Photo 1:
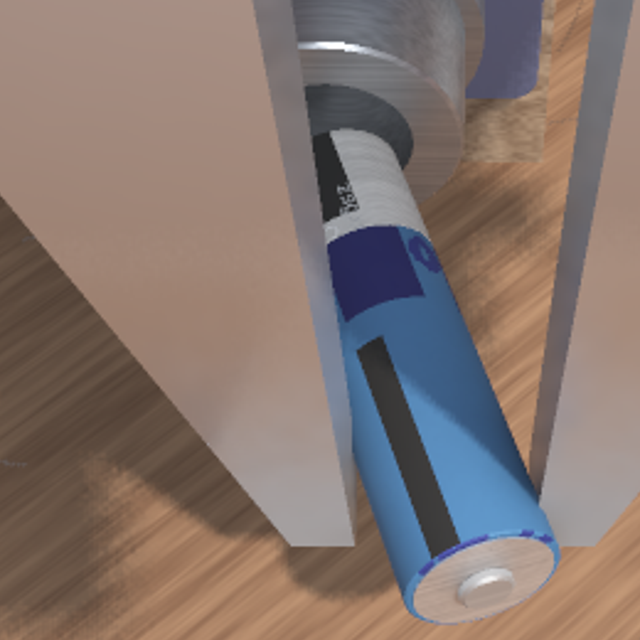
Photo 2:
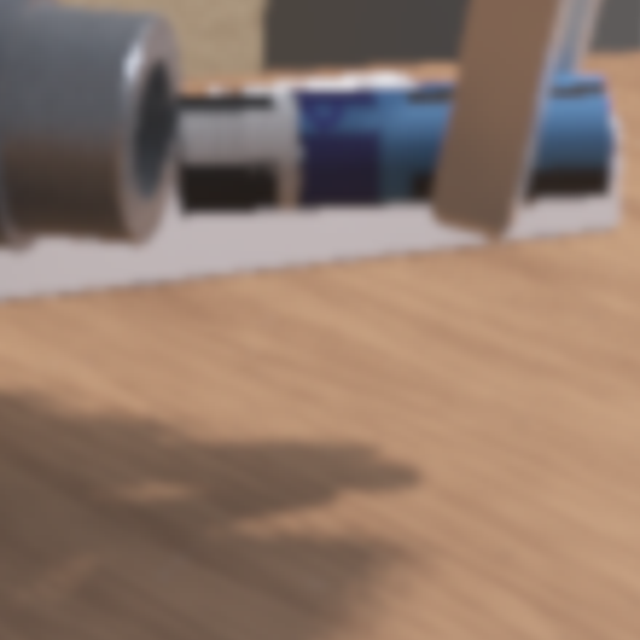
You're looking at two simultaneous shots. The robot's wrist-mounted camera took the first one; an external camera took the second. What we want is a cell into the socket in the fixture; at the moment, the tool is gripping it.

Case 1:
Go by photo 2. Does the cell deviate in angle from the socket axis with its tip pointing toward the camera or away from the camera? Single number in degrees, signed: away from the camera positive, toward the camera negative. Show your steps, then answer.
If it were straight, the cell would be seen about 76° from end-on
It's seen about 93° from end-on
Its tail end leans 93 - 76 = 17° away from the camera, so its tip points toward the camera
Answer: -17
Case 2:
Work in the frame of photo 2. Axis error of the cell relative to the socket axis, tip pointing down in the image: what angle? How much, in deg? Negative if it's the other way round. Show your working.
Tip at (175, 155)
50 mm back along its center line: (605, 136)
If it were straight, that would be at (603, 194)
The difference has a component of 58.1 px up in the image
At about 8.74 px/mm, that's 58.1 / 8.74 = 6.6 mm
Its tail end leans asin(6.6 / 50) = 8° that way, so its tip points down in the image
Answer: 8
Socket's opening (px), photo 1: (332, 141)
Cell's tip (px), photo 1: (330, 180)
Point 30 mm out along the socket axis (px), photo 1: (316, 389)
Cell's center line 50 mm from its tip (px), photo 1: (484, 582)
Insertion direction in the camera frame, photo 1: [0.02, -0.88, 0.48]
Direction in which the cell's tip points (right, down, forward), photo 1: [-0.30, -0.80, 0.52]
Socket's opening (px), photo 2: (153, 130)
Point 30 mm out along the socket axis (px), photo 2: (407, 153)
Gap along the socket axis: 2.8 mm
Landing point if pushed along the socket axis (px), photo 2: (152, 153)
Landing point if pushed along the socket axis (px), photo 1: (332, 159)
